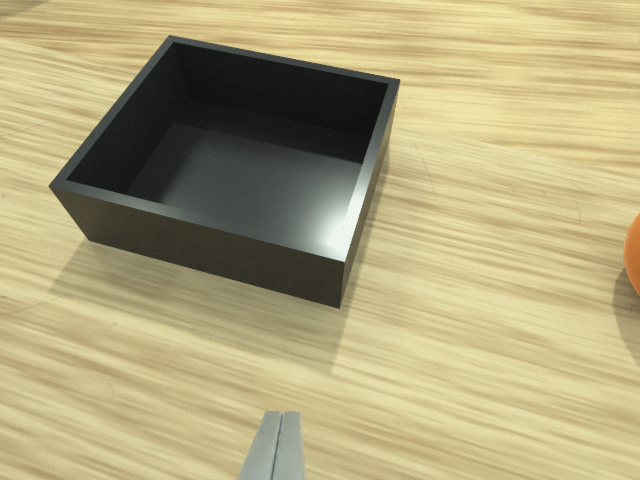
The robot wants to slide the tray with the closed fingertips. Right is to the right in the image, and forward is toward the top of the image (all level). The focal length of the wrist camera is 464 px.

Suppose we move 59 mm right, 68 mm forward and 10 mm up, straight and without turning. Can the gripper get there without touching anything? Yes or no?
Yes

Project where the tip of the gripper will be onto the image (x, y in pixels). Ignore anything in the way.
(459, 215)

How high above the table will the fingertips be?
23 mm
